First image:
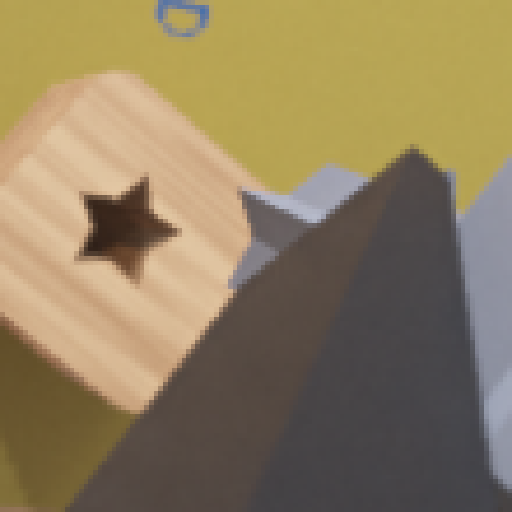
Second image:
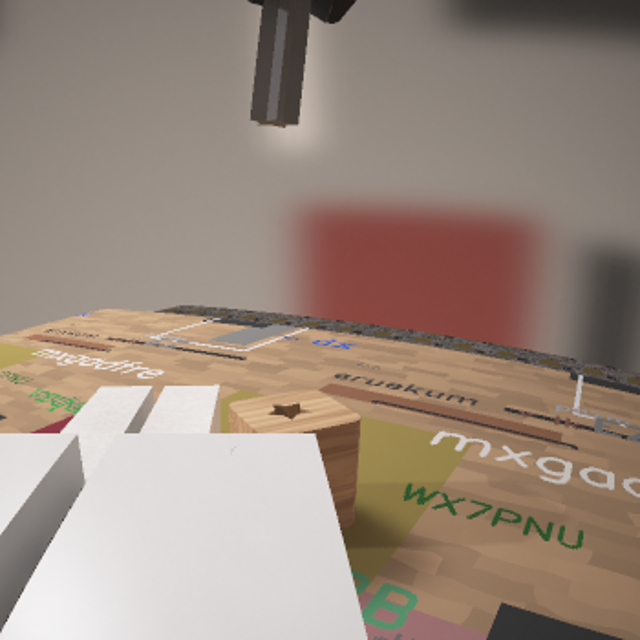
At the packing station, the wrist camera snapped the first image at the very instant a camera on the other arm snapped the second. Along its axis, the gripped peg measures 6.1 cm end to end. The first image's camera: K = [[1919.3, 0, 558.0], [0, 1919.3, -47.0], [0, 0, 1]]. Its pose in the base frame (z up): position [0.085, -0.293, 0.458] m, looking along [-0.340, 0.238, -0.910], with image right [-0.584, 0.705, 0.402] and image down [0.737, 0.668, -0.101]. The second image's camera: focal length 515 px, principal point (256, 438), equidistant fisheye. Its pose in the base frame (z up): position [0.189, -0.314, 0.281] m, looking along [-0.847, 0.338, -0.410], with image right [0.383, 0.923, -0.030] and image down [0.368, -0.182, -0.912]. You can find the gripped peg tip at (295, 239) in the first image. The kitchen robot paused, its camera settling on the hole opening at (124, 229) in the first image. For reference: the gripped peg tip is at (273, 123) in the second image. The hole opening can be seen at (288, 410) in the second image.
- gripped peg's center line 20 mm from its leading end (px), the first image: (383, 284)
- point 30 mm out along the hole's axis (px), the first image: (181, 238)
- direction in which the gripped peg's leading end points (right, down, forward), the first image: [-0.43, -0.02, 0.90]
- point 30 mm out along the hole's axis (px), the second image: (287, 308)
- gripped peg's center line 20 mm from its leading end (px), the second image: (280, 54)
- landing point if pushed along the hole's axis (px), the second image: (279, 412)
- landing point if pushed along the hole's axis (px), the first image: (105, 215)

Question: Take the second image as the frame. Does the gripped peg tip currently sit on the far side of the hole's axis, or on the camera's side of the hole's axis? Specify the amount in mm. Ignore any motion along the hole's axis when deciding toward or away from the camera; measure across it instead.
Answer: 1.3 mm to the camera's side

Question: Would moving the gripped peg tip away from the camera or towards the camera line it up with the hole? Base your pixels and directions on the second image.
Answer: away

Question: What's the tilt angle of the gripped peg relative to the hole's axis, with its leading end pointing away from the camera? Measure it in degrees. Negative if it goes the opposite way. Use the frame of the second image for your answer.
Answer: 1.1

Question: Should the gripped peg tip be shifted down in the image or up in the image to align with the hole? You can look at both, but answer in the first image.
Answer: down

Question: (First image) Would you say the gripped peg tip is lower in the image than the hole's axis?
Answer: no

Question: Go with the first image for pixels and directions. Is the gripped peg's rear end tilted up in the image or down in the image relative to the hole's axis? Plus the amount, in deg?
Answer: 7.0 degrees down

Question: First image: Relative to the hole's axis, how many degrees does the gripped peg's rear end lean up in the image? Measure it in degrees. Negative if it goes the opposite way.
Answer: -7.0
